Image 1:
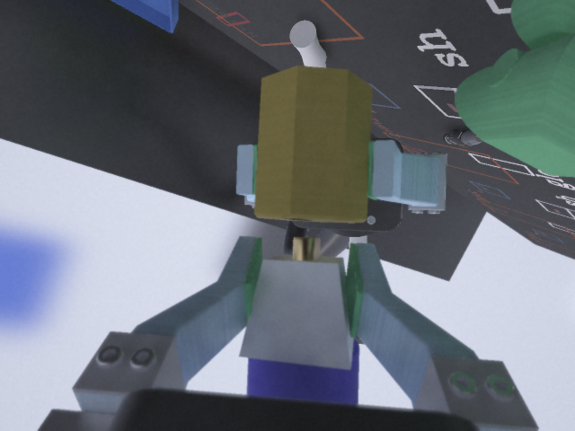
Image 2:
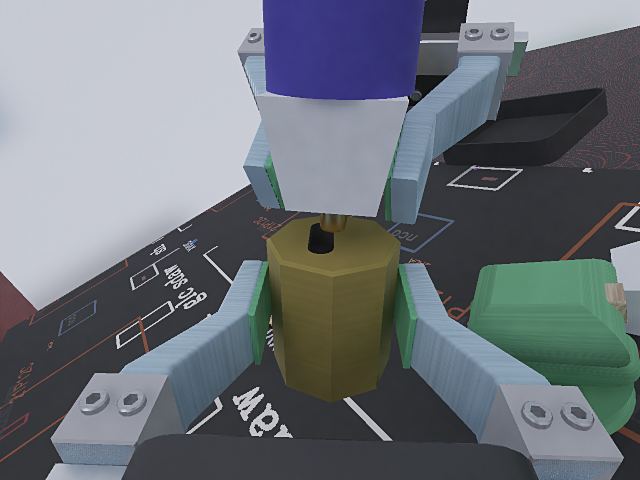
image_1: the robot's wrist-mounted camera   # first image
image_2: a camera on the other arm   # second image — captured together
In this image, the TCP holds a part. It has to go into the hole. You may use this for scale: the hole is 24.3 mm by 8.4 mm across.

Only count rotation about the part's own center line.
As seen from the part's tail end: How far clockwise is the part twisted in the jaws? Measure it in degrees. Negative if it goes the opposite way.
-9
